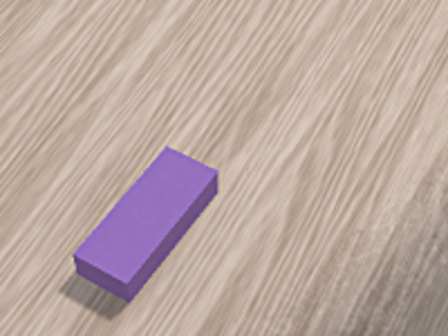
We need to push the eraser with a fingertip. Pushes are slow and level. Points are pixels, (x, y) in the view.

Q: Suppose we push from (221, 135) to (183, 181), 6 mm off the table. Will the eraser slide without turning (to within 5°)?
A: Yes

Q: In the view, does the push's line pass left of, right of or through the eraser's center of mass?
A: Through it

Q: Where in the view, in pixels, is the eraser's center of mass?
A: (148, 221)

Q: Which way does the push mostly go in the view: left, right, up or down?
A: down
